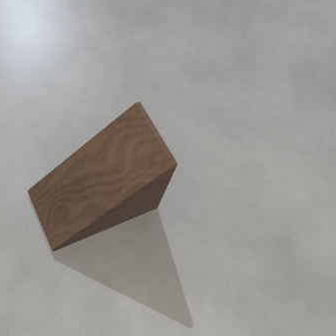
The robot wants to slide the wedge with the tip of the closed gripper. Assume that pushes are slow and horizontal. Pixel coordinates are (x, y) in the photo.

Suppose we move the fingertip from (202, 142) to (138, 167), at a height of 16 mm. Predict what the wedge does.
It slides along with almost no turn.

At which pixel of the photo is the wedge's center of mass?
(109, 180)
